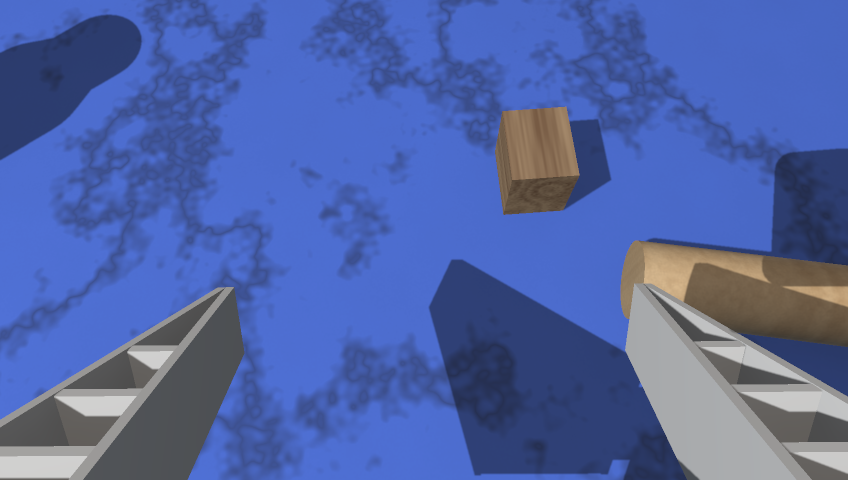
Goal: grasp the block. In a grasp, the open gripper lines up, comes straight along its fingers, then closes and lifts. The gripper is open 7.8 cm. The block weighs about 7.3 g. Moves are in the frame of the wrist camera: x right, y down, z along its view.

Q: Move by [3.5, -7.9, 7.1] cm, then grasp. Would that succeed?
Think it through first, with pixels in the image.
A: Open fingertips: [417, 42] and [662, 39]
Their height above the table: 3.0 cm
Way in: clear.
Between the pads: nothing. They close 1.1 cm to the side of it.
Answer: No.

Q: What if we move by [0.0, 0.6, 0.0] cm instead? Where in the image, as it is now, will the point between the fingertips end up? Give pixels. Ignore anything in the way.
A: [433, 347]

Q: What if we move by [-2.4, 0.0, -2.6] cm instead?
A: [281, 342]

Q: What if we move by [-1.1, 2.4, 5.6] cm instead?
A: [391, 375]

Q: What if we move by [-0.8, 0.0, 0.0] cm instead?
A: [394, 319]
